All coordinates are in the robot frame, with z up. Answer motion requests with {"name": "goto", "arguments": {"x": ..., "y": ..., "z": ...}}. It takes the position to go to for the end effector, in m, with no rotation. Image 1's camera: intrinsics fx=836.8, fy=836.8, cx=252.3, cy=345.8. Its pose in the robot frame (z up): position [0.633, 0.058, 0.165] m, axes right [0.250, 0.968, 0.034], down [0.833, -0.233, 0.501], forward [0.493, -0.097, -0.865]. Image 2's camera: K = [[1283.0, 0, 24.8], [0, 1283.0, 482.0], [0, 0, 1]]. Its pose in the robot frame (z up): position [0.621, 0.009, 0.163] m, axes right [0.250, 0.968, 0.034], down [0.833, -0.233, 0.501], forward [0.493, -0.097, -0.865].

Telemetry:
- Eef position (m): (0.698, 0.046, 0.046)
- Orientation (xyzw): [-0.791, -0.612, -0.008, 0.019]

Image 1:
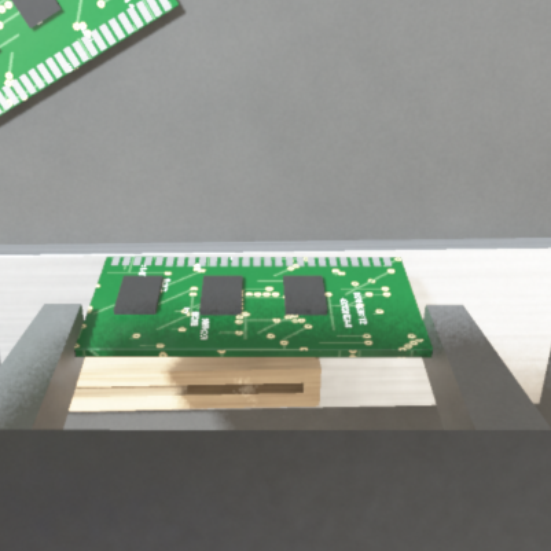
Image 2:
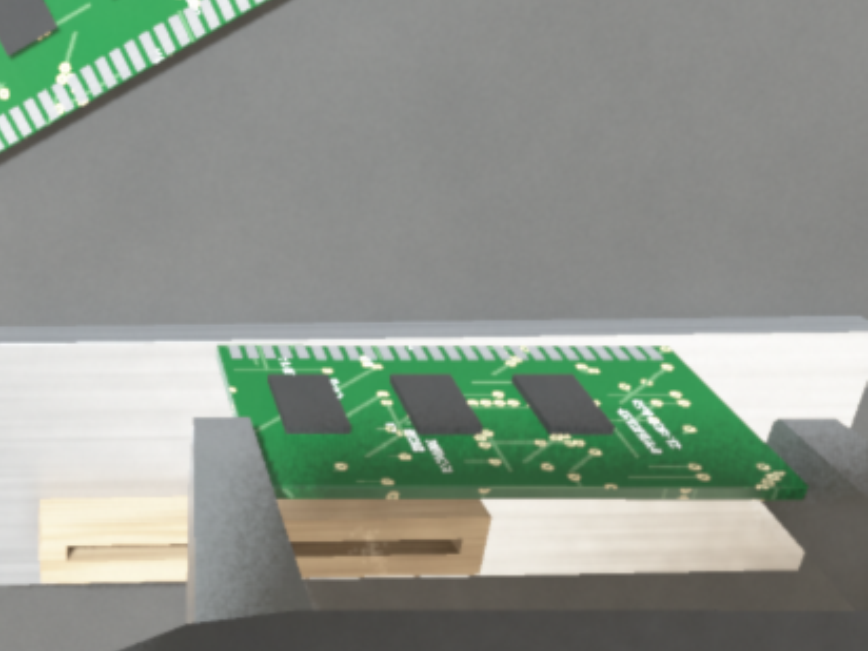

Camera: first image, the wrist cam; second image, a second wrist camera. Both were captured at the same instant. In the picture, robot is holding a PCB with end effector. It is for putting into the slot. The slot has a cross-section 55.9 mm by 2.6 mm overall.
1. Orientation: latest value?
[-0.791, -0.612, -0.008, 0.019]
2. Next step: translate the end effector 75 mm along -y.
{"name": "goto", "arguments": {"x": 0.698, "y": -0.029, "z": 0.046}}
